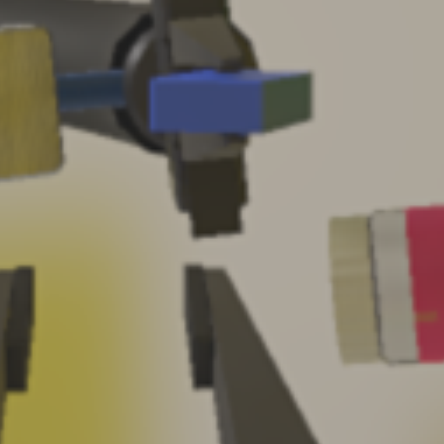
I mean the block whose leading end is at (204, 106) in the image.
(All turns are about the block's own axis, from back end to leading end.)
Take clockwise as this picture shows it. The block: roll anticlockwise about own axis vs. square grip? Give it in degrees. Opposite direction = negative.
-6
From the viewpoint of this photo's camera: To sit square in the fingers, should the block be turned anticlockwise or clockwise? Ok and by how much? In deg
6° anticlockwise
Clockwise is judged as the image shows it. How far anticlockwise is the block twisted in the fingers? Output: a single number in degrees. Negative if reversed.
-6
